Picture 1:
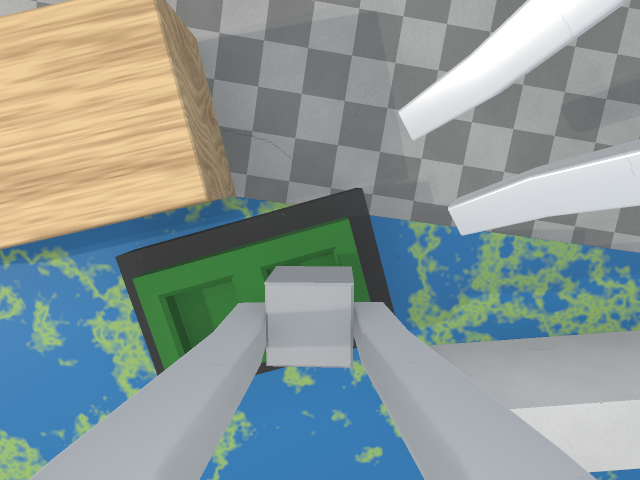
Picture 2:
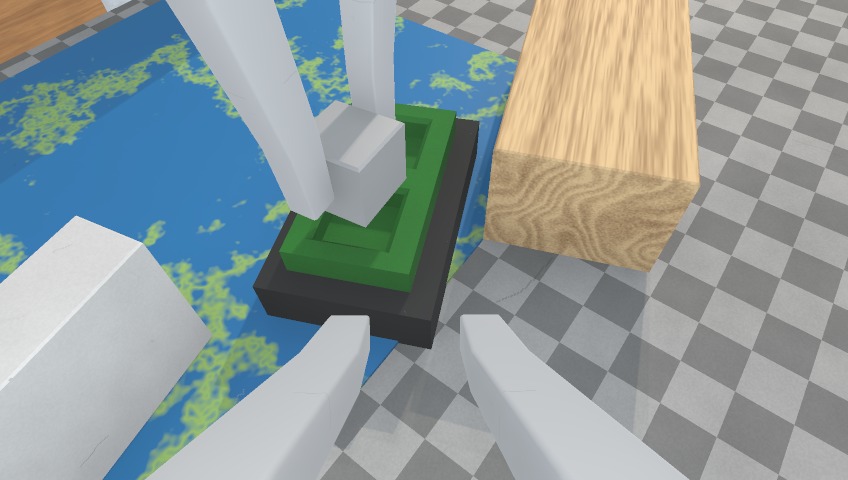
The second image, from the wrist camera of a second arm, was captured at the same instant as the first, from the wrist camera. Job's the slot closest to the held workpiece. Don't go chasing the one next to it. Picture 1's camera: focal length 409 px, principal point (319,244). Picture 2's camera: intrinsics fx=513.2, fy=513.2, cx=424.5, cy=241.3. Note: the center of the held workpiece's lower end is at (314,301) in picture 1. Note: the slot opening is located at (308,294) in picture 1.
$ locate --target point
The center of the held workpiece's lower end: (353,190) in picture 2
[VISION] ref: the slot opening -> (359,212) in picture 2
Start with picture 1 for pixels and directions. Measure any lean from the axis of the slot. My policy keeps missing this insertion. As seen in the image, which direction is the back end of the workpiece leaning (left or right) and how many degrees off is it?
Left, 4 degrees

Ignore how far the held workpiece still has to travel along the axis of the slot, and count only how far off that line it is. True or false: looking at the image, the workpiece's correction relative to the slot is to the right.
False

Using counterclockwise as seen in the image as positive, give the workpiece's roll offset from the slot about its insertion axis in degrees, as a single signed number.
-15
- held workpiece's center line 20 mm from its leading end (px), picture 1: (309,322)
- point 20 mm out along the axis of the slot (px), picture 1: (308,311)
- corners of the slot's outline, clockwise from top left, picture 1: (265,270), (333,251), (351,317), (285,335)
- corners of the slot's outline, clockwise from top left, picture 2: (336,181), (404,191), (385,248), (311,235)
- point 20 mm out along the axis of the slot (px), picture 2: (351,170)
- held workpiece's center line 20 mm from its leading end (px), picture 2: (347,140)
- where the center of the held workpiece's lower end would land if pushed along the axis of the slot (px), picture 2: (358,217)
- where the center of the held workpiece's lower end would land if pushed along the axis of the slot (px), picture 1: (313,291)

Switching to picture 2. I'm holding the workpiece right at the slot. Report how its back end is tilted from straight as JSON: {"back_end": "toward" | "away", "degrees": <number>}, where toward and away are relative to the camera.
{"back_end": "away", "degrees": 3}

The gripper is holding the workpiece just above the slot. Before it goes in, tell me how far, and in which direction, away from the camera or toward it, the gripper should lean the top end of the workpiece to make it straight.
3 degrees, toward the camera
